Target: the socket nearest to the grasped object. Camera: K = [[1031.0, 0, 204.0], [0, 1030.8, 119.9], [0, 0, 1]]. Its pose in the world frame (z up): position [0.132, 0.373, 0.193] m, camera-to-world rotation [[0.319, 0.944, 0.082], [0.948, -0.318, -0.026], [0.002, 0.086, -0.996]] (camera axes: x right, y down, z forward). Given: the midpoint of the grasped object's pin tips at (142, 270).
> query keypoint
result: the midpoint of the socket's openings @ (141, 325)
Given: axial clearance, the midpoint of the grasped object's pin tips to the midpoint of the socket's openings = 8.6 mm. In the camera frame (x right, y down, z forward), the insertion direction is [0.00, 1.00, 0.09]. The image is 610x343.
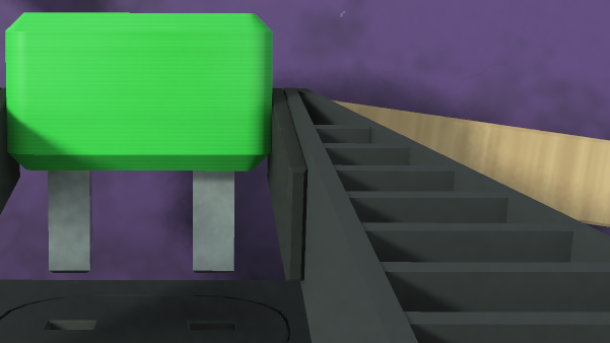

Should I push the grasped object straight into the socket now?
Yes. It's lined up and straight, so push it straight in.

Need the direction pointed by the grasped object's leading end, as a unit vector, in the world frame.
[0.95, -0.32, 0.00]

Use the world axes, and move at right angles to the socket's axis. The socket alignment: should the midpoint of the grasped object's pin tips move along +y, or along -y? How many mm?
0.1 mm -y

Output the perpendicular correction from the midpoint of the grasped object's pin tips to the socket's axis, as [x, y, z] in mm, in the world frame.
[0.0, -0.1, 0.2]

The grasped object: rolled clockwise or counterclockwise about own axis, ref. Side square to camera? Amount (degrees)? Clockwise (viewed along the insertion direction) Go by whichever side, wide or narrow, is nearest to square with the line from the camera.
3° clockwise

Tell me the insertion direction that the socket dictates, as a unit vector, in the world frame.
[0.95, -0.32, 0.00]
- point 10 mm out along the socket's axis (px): (141, 261)
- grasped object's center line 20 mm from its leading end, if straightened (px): (141, 142)
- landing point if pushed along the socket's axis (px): (142, 324)
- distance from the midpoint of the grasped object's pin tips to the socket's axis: 0.2 mm
